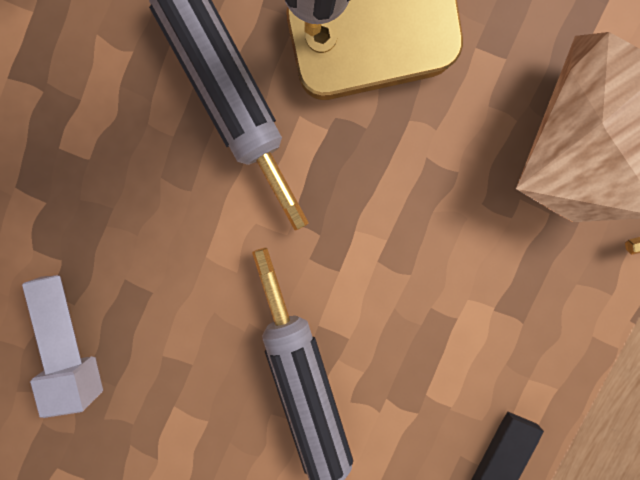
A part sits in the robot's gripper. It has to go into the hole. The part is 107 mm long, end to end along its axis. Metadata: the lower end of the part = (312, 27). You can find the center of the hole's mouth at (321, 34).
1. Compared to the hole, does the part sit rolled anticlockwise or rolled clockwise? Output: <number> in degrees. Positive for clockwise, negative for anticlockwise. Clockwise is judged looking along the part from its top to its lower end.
12
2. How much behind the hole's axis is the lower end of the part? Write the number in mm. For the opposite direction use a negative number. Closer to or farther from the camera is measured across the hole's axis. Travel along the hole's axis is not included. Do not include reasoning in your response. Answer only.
1
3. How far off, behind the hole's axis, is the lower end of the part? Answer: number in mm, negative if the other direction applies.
1
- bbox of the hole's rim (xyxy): [312, 25, 330, 44]
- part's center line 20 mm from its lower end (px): (314, 7)
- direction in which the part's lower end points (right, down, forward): [-0.05, -0.13, 0.99]
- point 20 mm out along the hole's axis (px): (321, 17)
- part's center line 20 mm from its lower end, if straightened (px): (311, 8)
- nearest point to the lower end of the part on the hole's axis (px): (321, 29)
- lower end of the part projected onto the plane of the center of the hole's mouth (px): (312, 33)
